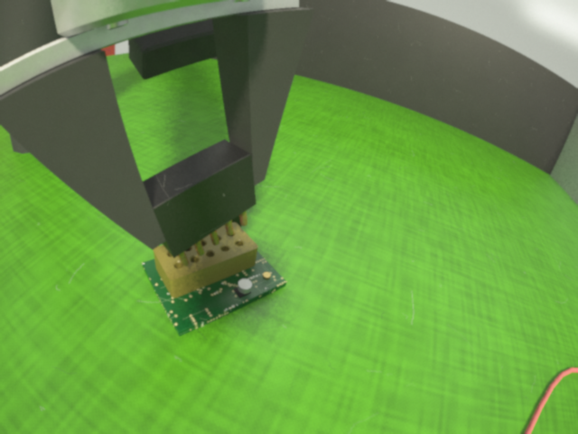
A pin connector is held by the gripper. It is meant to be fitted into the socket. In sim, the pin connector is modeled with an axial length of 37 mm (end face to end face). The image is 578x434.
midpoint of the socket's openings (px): (206, 248)
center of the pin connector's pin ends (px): (210, 237)
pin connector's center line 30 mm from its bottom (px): (196, 183)
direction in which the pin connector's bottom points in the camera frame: [0.00, 0.71, 0.70]
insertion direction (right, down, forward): [-0.18, 0.80, 0.57]
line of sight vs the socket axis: 47°
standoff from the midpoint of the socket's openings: 9.7 mm
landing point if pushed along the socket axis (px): (210, 253)
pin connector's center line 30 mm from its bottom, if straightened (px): (213, 177)
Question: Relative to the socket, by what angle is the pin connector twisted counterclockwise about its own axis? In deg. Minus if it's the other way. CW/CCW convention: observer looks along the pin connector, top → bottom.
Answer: 7
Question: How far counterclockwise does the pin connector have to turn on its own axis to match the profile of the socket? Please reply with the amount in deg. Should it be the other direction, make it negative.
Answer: -7
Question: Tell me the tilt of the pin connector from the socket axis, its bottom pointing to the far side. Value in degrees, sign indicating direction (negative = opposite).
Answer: 7
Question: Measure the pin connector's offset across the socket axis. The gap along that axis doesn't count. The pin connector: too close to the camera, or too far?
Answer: Too close
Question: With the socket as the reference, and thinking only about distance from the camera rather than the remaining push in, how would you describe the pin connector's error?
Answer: Closer to the camera than the target
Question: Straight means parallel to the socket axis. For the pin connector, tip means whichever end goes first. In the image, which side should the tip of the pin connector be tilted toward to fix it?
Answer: Left
